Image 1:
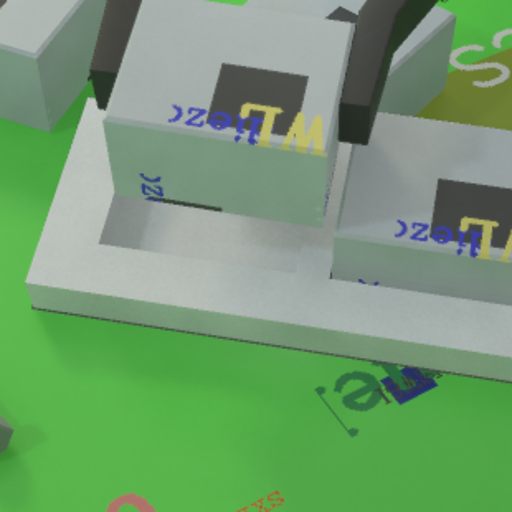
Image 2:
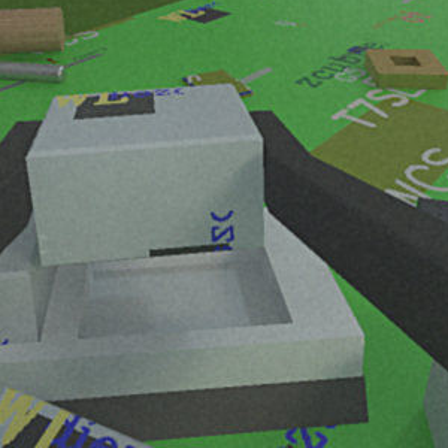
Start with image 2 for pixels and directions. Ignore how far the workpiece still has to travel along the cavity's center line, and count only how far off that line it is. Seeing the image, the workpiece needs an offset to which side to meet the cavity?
The right
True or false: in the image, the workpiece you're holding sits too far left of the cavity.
True
